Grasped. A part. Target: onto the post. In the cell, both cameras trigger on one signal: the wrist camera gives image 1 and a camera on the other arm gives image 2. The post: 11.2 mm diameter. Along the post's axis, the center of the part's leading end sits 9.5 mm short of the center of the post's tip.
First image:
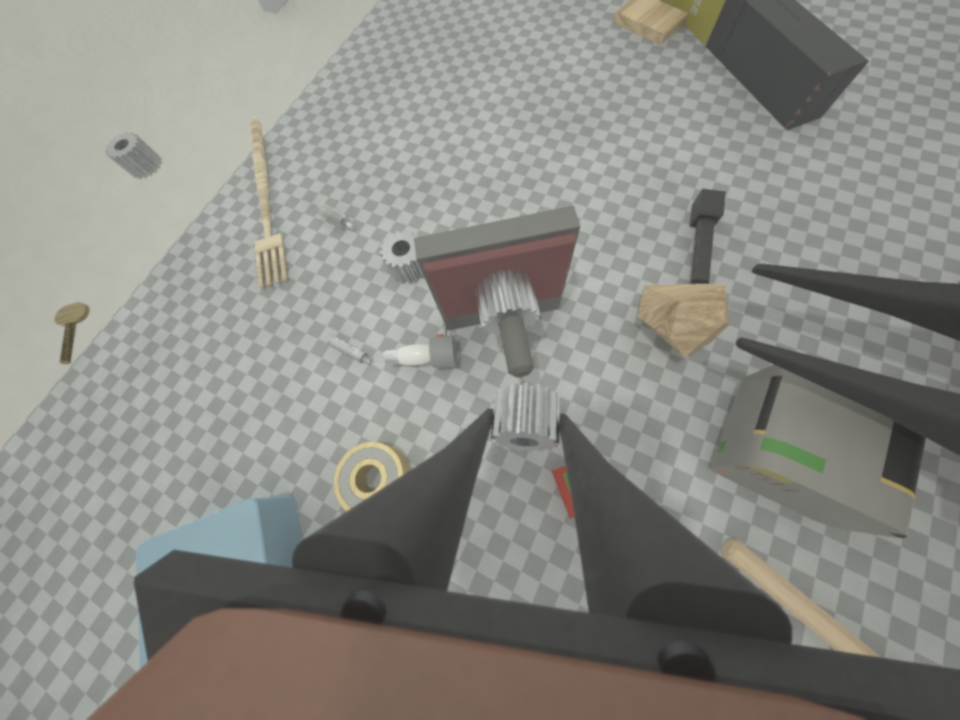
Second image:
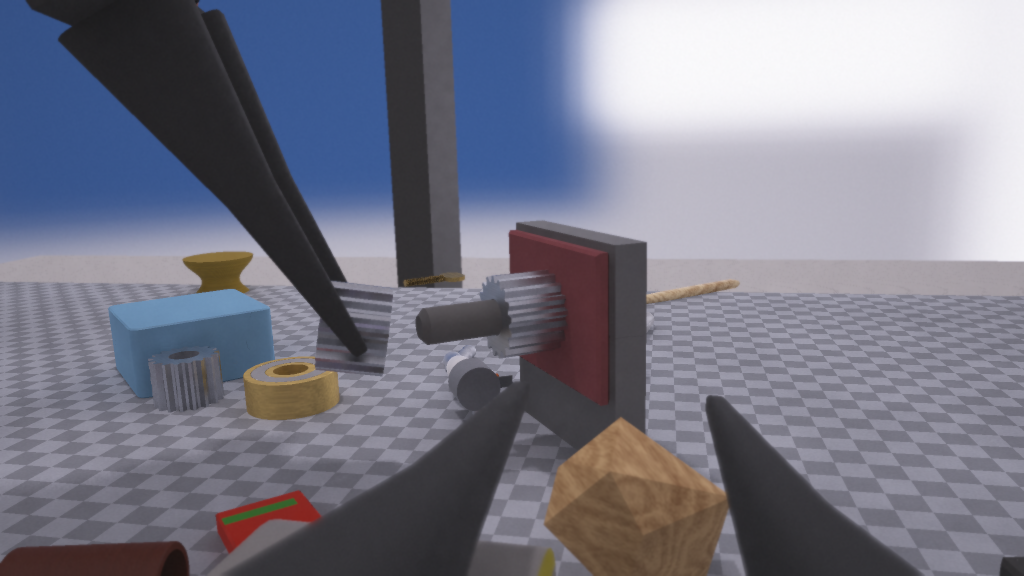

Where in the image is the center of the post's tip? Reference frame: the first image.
x=522, y=374
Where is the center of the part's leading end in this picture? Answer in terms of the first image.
x=526, y=396
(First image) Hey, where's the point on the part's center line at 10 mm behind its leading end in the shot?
x=525, y=419
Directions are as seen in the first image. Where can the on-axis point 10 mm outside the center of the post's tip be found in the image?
x=527, y=397
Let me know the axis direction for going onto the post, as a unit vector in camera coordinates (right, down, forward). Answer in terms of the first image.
[-0.16, -0.93, 0.33]
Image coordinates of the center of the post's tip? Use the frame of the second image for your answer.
x=419, y=327
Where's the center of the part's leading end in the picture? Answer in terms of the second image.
x=387, y=332
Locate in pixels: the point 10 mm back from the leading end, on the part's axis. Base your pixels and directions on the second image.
x=353, y=328
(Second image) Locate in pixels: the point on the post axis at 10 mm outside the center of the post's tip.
x=386, y=331
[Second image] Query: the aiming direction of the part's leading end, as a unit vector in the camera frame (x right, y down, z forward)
[0.97, 0.12, 0.19]
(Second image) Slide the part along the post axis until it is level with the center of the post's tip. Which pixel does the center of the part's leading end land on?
x=419, y=327
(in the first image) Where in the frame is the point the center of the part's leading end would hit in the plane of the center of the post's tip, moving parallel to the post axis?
x=522, y=374
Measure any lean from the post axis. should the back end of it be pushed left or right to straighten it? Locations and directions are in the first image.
right
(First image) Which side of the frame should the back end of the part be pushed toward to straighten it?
Right
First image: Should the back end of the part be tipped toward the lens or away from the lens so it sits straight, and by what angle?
Away from the lens, 12°
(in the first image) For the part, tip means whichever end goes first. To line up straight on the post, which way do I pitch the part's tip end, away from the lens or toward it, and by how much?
Toward the lens, 12°
